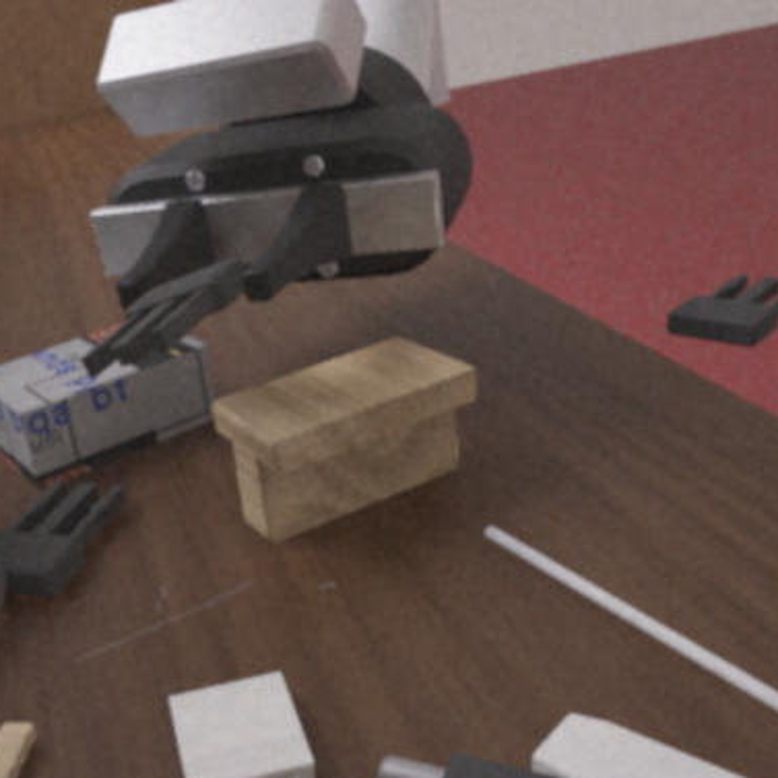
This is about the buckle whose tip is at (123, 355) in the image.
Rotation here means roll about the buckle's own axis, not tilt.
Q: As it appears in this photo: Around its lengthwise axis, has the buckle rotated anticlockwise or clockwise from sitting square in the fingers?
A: anticlockwise
